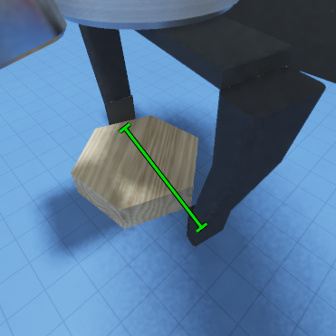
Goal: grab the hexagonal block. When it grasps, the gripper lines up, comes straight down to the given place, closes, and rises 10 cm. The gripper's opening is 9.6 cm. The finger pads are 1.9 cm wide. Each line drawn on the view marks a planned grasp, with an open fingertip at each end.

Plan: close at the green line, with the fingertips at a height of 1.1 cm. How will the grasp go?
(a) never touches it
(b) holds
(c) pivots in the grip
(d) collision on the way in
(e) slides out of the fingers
b
